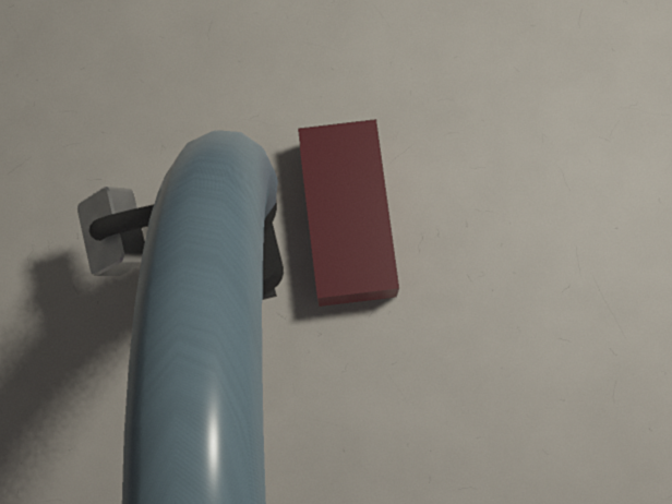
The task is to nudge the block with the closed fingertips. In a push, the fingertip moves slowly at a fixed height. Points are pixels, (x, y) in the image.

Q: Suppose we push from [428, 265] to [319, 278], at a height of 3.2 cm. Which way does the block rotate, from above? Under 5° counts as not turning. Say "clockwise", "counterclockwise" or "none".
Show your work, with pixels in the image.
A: In the image, it goes mostly left.
The center of mass is at [347, 213]. Projected to the push's height, it's at [347, 208].
The push's line passes below the center of mass.
Pushing left, below the center of mass, turns it clockwise.
Answer: clockwise
